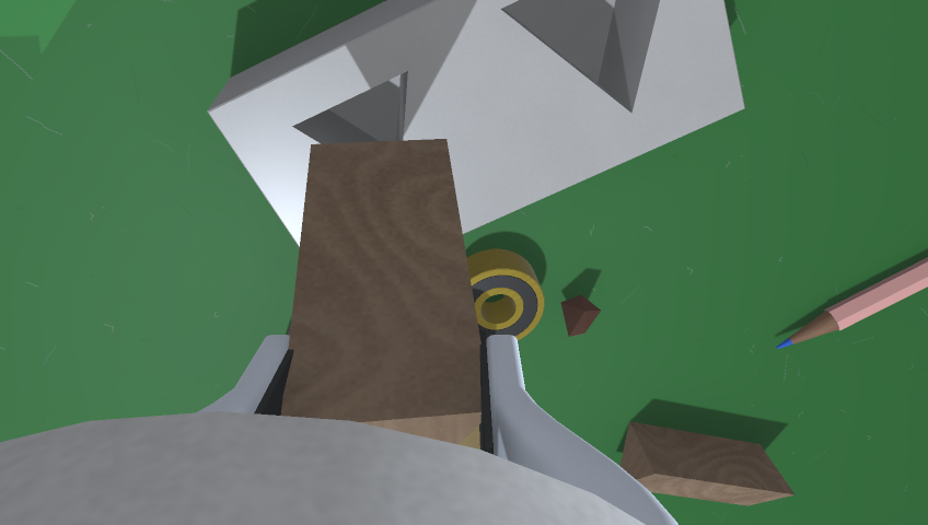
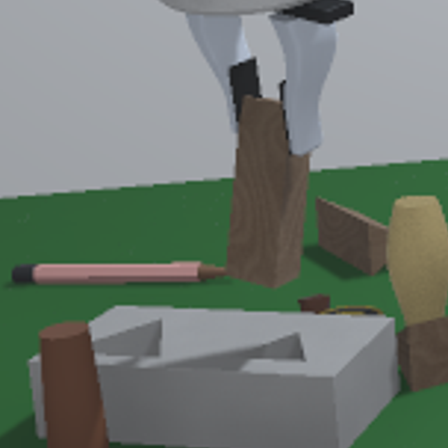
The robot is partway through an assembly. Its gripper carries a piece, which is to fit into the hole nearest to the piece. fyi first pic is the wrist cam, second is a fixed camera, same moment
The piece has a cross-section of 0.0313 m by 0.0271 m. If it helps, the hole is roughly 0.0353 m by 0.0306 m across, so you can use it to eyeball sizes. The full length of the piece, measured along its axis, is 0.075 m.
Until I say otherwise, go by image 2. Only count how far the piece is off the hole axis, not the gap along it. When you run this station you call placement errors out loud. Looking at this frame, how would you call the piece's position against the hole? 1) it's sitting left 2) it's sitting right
1

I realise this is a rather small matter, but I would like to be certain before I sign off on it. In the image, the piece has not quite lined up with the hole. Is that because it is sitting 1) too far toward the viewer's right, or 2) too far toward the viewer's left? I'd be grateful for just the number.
2

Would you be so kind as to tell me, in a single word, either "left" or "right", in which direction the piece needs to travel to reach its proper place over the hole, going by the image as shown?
right

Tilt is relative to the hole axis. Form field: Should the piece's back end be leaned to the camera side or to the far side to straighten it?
The back end should be leaned 7.2° to the camera side.

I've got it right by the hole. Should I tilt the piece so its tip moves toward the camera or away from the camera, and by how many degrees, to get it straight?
Tip away from the camera, 7.2°

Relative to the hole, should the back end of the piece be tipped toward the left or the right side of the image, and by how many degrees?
Toward the left side, 10.3 degrees

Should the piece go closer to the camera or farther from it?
Closer
